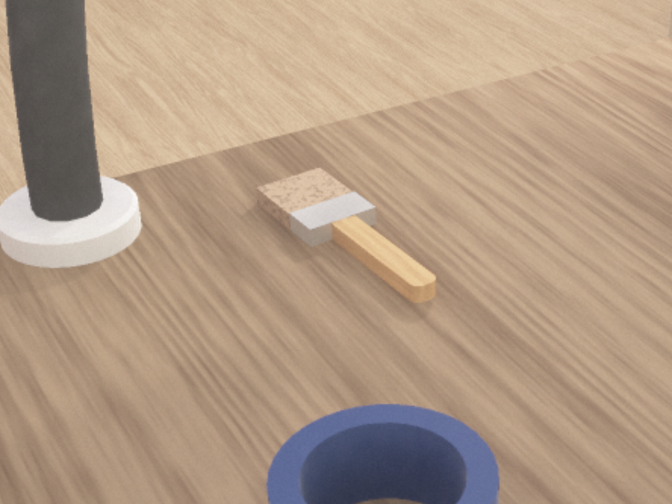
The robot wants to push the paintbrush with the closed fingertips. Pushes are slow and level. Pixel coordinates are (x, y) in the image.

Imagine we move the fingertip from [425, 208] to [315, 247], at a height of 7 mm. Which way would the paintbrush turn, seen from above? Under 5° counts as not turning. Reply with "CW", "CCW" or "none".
CW
